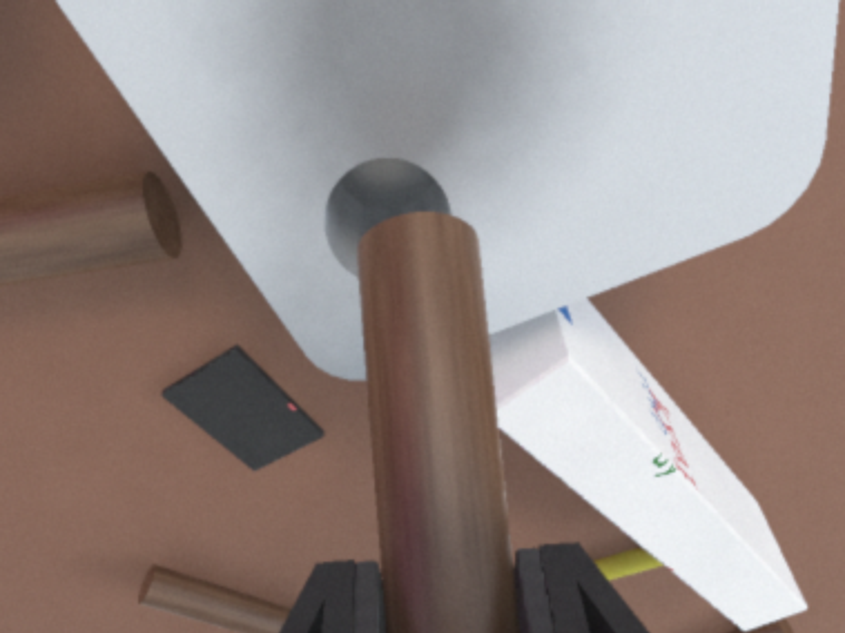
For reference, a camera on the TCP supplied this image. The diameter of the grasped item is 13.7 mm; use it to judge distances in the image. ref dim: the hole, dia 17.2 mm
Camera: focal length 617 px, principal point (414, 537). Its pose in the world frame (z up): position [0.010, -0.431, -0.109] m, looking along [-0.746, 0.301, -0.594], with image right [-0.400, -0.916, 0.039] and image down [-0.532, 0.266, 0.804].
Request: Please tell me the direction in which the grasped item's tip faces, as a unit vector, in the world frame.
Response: [0.47, -0.15, -0.87]

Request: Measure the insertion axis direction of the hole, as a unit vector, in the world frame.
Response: [0.00, 0.00, -1.00]

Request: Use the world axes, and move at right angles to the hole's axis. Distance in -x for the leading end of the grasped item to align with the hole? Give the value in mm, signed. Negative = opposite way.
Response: 4

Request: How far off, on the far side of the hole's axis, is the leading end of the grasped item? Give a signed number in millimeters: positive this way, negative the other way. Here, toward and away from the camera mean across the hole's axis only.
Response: -5

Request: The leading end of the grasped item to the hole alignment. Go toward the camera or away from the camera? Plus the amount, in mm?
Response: away, 5 mm

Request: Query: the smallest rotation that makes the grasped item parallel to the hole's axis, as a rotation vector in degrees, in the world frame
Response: [9, 28, 0]

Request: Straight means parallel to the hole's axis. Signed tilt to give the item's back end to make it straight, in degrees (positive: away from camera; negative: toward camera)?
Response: -29.7°
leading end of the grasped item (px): (417, 251)
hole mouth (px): (388, 226)
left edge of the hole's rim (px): (324, 230)
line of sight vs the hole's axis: 26.8°
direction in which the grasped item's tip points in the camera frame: [-0.08, -0.99, 0.12]
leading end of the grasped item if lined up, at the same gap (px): (390, 297)
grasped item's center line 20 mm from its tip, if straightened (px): (427, 366)
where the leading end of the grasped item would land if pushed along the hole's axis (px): (412, 182)
